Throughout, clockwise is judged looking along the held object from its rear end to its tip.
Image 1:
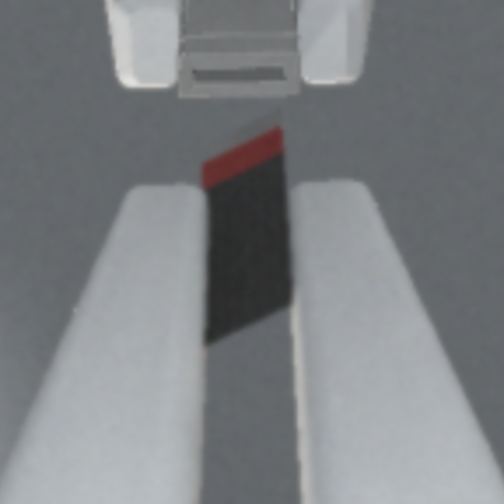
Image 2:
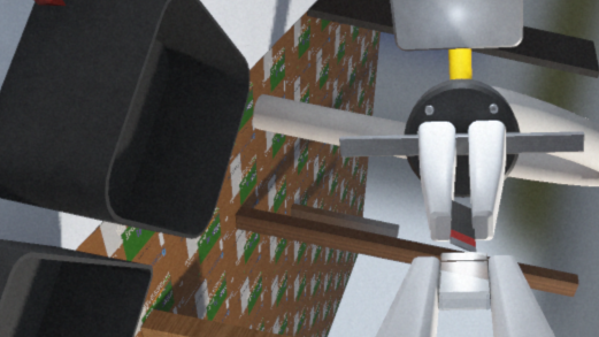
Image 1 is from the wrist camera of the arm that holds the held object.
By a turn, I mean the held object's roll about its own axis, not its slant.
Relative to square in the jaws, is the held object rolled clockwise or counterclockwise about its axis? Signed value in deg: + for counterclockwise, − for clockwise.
26
